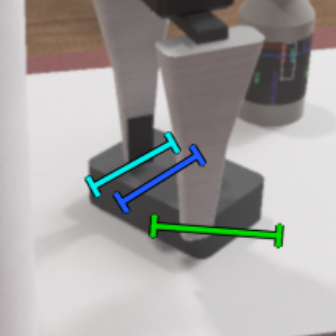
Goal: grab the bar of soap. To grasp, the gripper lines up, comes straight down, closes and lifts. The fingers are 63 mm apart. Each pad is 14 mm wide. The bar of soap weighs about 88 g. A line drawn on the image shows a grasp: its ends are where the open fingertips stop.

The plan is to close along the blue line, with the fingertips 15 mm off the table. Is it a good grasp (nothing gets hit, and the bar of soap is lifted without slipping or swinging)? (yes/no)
yes
